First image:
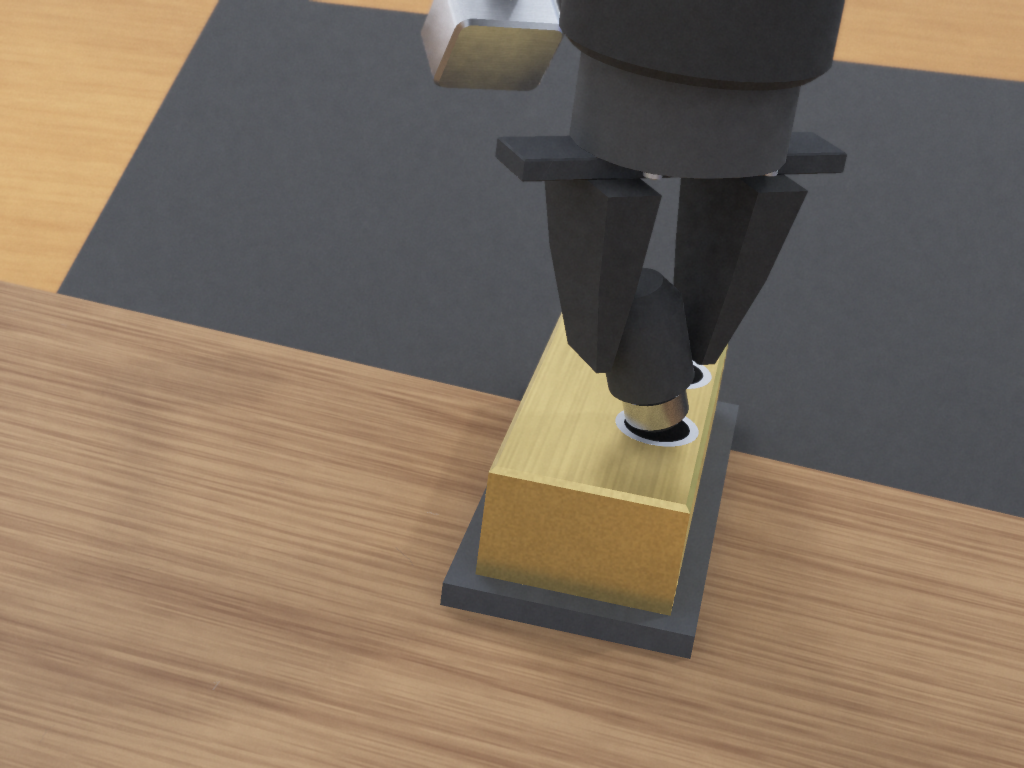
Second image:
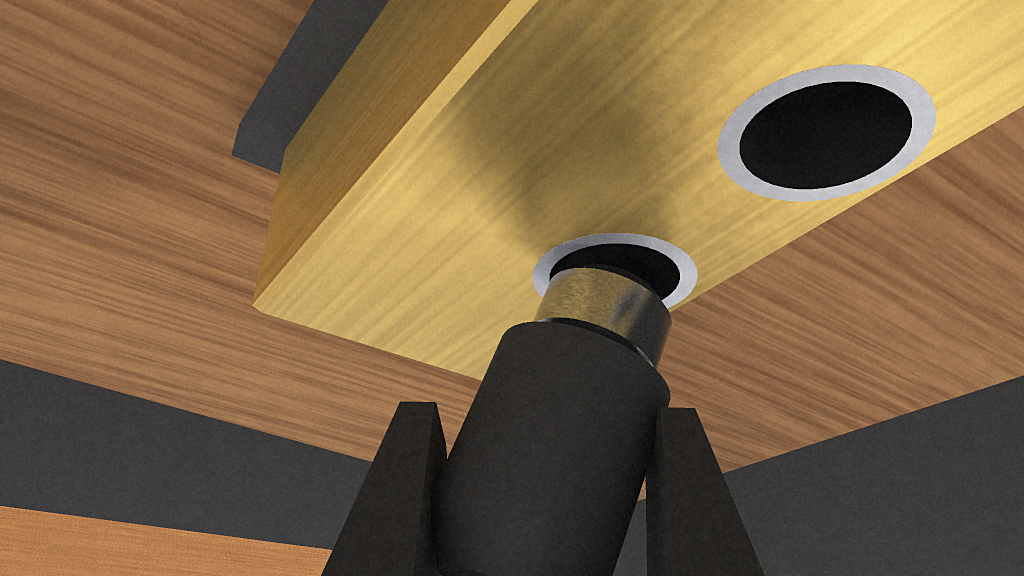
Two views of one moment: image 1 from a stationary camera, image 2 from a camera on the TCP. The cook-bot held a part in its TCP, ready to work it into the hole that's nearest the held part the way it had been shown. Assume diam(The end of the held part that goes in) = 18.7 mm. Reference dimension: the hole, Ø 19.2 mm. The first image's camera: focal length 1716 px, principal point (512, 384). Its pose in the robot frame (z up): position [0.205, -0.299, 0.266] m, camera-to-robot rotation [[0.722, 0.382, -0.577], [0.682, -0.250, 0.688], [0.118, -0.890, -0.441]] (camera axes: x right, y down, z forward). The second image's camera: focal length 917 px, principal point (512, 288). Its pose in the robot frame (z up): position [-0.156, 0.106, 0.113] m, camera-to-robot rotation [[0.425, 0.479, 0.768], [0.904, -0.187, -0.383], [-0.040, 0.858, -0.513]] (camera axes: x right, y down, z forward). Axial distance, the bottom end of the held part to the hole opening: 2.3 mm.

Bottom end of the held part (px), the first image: (658, 418)
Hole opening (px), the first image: (656, 426)
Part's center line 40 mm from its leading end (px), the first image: (637, 301)
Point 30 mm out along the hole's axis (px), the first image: (673, 332)
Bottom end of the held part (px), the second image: (615, 291)
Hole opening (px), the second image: (614, 279)
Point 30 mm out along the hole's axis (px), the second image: (618, 474)
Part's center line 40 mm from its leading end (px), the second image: (515, 548)
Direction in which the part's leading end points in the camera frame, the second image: [0.37, -0.80, 0.47]
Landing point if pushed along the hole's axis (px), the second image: (614, 278)
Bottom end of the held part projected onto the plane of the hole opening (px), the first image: (656, 425)
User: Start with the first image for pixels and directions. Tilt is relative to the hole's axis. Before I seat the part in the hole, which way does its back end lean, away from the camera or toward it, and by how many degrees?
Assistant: Toward the camera, by 10 degrees.
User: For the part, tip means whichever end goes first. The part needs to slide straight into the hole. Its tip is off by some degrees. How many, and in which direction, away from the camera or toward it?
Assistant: 10 degrees, away from the camera.
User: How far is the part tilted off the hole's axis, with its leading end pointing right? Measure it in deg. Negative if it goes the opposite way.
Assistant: +16
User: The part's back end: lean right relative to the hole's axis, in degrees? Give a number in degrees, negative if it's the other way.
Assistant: -16
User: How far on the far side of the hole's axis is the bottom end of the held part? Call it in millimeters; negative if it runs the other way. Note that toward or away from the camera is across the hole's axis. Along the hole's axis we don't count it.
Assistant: 0
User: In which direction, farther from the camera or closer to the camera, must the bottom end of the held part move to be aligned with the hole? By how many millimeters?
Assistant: 0 mm
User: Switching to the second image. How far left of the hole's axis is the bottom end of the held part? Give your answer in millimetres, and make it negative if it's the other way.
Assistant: 0
